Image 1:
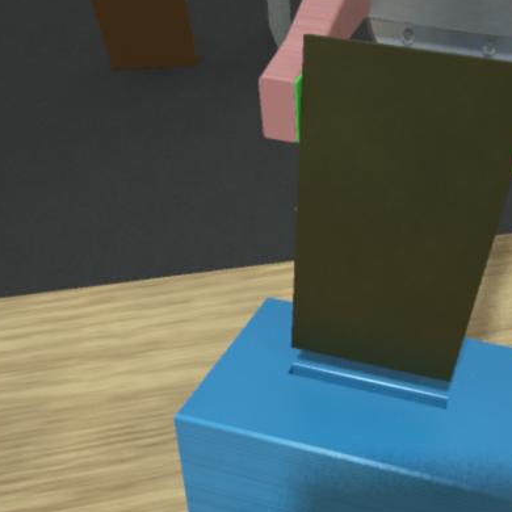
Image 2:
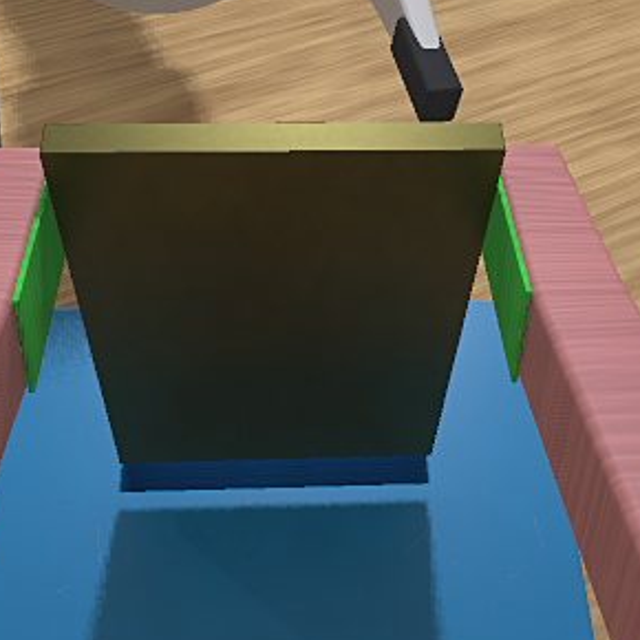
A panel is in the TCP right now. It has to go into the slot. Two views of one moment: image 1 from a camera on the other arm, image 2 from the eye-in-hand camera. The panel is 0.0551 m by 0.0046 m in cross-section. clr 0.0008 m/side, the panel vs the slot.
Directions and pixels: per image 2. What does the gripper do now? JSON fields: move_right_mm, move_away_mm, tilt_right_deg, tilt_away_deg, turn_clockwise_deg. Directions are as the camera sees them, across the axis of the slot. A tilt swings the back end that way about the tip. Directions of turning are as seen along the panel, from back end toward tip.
{"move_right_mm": -0.3, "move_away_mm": 0.0, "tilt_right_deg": 0, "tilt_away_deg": 0, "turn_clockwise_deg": 0}
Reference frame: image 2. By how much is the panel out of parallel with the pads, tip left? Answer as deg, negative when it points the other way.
0
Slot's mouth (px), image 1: (367, 385)
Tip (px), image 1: (370, 361)
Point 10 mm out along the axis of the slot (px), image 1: (370, 362)
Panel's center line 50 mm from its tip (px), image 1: (394, 215)
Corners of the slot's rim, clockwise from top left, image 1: (293, 363), (447, 397), (446, 408), (287, 373)
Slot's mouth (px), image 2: (275, 470)
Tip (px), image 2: (277, 447)
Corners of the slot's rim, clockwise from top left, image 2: (122, 458), (425, 450), (428, 482), (119, 491)
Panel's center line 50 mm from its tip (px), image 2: (276, 302)
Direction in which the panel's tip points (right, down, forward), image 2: [-0.05, 0.65, 0.76]
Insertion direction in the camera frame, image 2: [-0.05, 0.65, 0.76]
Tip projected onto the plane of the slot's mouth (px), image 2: (277, 470)
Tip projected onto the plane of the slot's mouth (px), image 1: (366, 385)
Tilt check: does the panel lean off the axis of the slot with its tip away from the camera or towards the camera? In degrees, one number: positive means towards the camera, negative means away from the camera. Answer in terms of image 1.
0
